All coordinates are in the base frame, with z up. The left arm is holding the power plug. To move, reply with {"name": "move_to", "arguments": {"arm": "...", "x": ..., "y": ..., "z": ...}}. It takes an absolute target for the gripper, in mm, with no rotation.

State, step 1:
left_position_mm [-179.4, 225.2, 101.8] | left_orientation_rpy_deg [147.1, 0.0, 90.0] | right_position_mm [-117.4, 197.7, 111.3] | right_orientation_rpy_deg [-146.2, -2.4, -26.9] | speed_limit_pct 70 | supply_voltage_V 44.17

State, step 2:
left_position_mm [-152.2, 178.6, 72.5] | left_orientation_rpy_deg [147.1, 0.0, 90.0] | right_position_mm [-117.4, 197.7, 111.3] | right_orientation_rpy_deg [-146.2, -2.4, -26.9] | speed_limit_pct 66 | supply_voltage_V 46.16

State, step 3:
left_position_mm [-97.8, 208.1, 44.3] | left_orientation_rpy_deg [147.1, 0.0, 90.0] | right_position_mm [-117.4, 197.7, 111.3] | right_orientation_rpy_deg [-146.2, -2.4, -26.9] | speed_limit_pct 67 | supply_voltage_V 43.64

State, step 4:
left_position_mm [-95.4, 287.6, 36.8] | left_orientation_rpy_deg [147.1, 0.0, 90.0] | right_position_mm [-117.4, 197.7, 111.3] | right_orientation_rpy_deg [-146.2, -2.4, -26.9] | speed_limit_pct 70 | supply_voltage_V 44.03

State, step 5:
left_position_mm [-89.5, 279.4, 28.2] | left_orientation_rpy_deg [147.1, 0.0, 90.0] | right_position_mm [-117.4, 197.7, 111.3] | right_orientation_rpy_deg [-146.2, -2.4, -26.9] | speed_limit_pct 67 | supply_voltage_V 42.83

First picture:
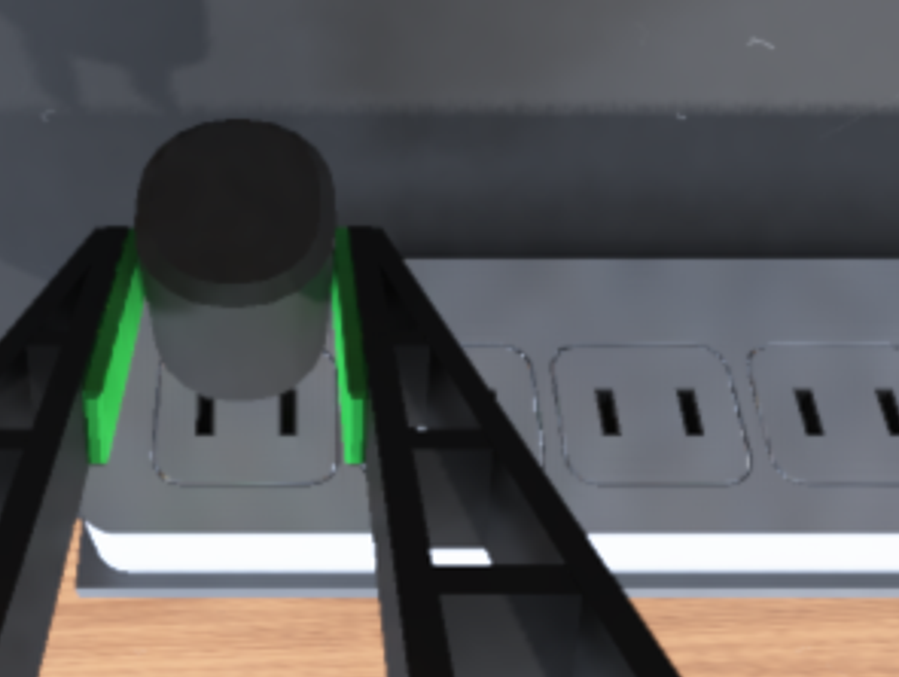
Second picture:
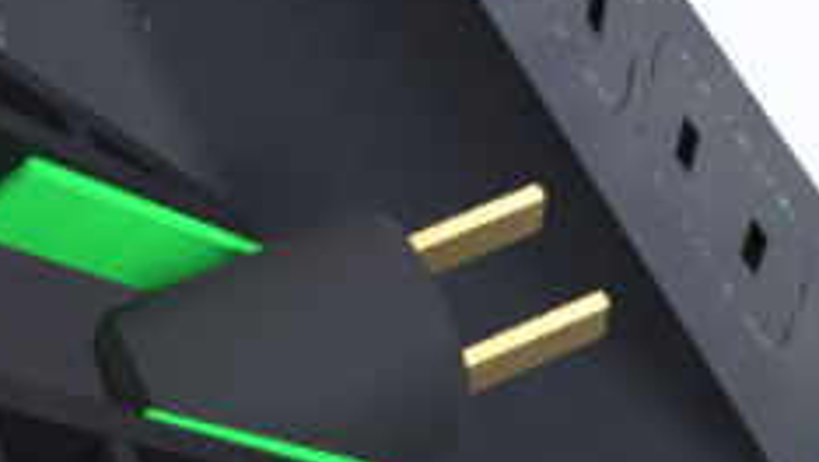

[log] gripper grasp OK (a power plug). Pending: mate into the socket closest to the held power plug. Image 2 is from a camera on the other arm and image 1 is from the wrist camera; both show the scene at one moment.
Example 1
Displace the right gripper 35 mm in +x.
{"name": "move_to", "arguments": {"arm": "right", "x": -82.4, "y": 197.7, "z": 111.3}}
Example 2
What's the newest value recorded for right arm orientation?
[-146.2, -2.4, -26.9]
